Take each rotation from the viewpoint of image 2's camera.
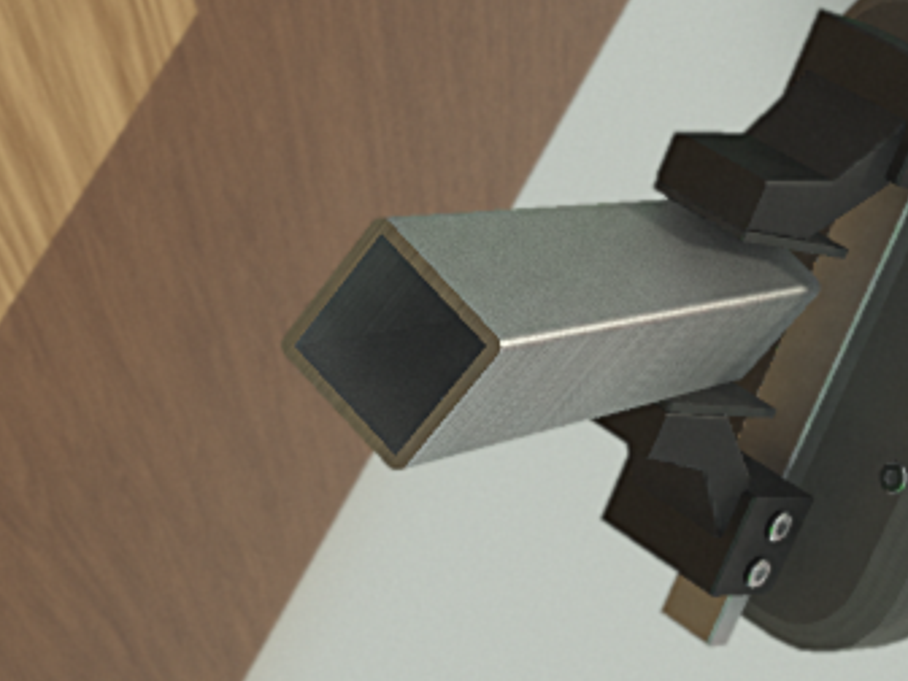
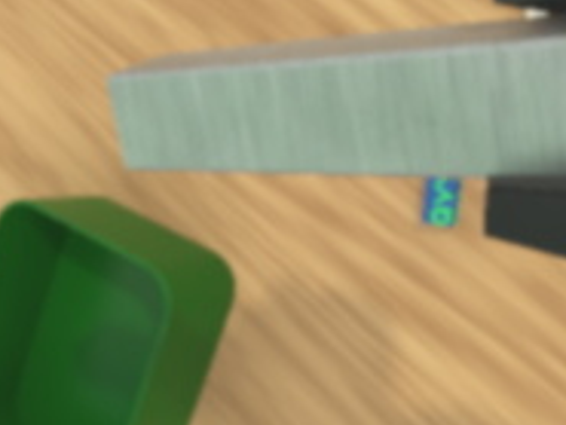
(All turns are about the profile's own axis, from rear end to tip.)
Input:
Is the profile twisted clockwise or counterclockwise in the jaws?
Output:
Counterclockwise
